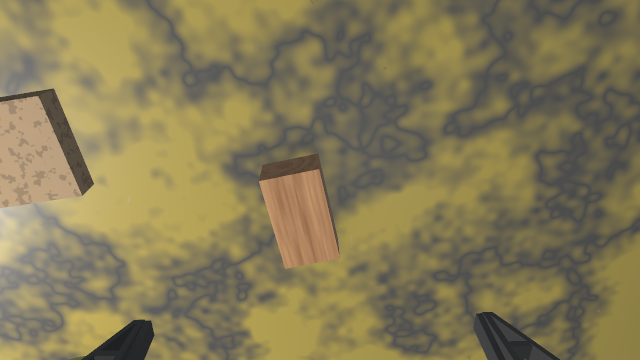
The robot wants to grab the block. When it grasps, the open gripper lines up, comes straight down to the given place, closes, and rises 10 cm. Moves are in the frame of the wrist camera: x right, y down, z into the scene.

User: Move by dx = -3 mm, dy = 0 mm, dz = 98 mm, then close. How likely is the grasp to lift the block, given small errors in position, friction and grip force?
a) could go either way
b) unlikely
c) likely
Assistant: b

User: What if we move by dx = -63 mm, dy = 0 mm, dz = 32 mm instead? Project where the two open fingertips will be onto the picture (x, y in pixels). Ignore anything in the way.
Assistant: (4, 296) and (261, 291)

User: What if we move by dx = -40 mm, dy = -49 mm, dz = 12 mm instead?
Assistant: (34, 152) and (329, 148)
